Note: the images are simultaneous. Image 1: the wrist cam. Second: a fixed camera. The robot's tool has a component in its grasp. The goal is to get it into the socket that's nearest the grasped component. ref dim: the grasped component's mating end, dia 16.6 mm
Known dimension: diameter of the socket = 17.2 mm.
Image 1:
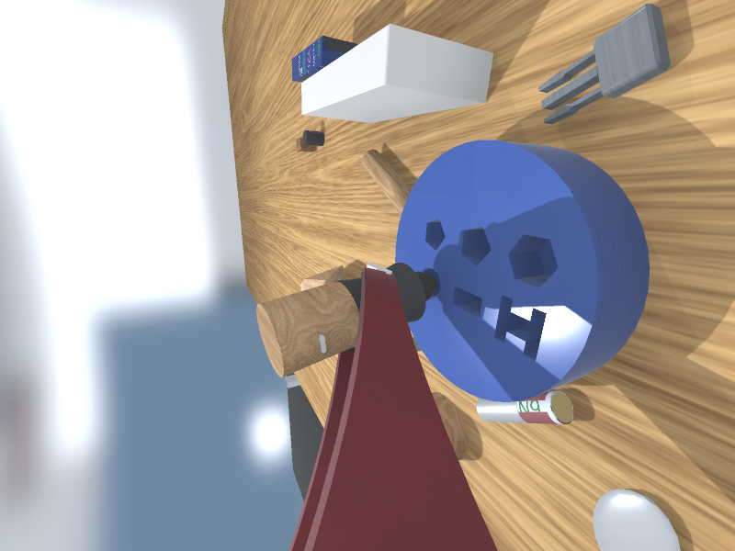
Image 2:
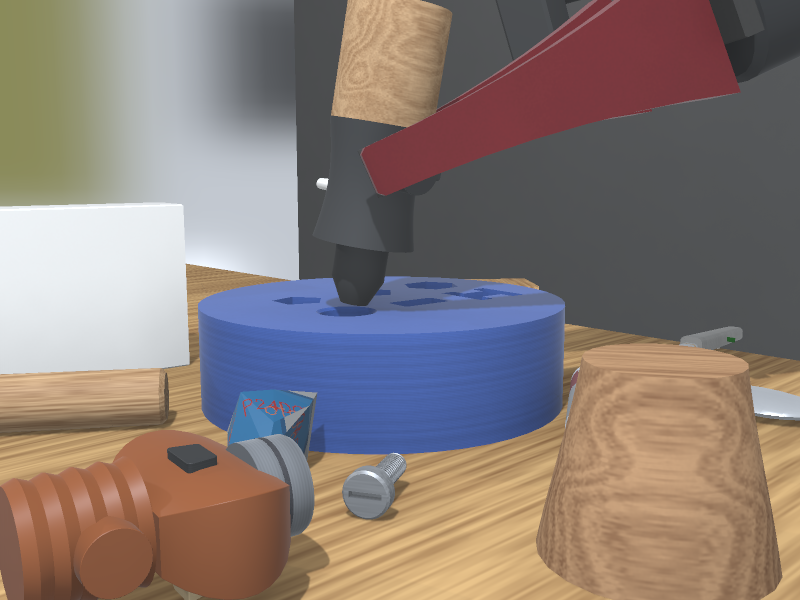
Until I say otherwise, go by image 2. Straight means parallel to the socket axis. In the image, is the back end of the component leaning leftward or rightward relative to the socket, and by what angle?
Rightward, 9°
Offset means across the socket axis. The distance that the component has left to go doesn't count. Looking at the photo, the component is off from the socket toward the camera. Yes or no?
No
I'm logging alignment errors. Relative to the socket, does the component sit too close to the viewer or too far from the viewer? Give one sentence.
It sits too far from the viewer.
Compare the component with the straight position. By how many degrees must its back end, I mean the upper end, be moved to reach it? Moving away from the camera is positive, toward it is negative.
+2°
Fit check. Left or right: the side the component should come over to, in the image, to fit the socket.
Left
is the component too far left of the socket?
no
